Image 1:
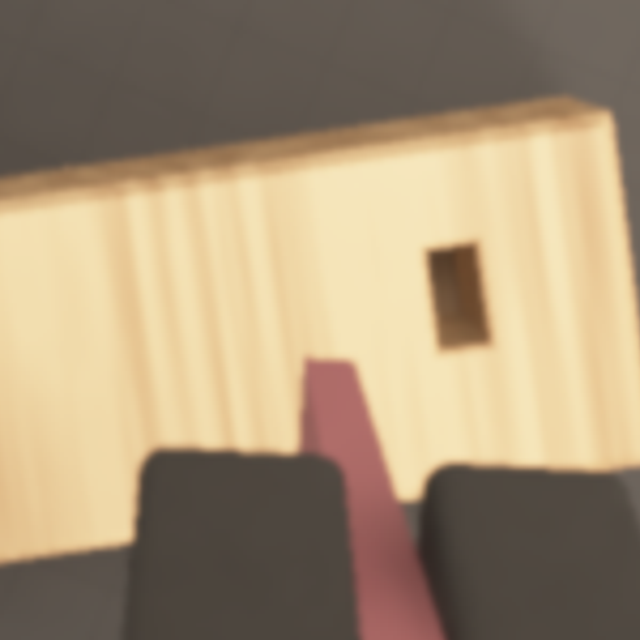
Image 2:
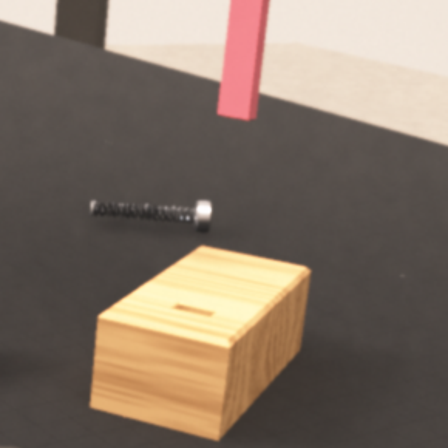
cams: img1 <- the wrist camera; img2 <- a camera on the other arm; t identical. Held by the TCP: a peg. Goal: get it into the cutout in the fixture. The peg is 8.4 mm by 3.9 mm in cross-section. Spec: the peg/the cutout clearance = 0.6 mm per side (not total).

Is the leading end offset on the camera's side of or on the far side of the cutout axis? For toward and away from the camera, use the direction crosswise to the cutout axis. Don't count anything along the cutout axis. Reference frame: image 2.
far side
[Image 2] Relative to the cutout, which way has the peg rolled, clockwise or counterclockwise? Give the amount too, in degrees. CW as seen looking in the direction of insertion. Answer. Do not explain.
12° clockwise
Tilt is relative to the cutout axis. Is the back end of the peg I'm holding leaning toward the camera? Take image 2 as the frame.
No.
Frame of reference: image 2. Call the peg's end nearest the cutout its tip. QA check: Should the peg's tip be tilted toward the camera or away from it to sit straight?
The tip should be tilted 2° away from the camera.
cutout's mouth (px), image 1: x=457, y=296
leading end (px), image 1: x=325, y=414
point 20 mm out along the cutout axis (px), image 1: x=488, y=330
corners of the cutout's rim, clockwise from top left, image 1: x=423, y=249, x=477, y=241, x=491, y=344, x=437, y=352
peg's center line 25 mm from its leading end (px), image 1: x=343, y=495
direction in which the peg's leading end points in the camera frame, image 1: [-0.02, -0.08, 1.00]
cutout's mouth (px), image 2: x=194, y=309
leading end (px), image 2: x=236, y=117
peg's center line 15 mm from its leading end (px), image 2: x=243, y=54
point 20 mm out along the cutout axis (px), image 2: x=203, y=229
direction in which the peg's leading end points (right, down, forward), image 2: [-0.09, 0.96, 0.28]
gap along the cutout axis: 44.6 mm
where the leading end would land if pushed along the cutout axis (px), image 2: x=215, y=292
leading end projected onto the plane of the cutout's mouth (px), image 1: x=288, y=322
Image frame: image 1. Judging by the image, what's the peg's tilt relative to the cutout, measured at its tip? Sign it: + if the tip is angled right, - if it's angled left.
2°
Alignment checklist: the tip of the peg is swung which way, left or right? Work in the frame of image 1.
right
